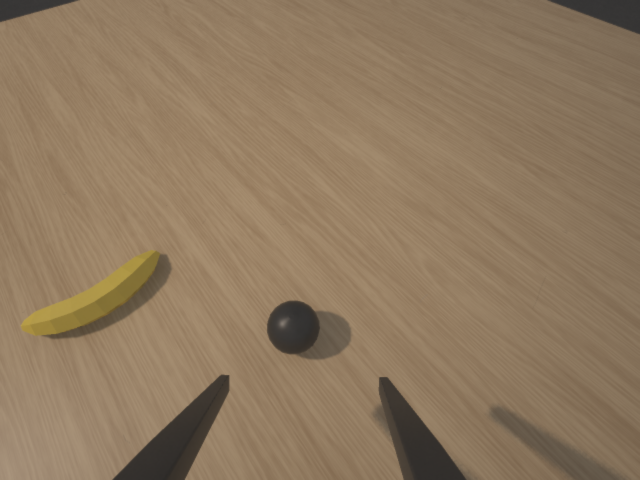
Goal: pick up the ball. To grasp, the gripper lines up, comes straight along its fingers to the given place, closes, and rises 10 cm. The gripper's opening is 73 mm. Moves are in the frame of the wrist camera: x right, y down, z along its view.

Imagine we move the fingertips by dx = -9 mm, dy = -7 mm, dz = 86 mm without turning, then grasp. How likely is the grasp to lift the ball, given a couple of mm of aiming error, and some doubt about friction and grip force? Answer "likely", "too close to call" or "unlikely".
likely

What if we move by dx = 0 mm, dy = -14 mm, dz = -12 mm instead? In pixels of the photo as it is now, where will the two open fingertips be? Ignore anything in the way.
[222, 362] and [383, 364]

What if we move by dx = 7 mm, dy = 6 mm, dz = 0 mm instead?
[243, 393] and [392, 396]

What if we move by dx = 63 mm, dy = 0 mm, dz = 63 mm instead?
[347, 344] and [457, 346]

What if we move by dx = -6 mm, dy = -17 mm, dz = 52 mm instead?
[241, 322] and [356, 323]
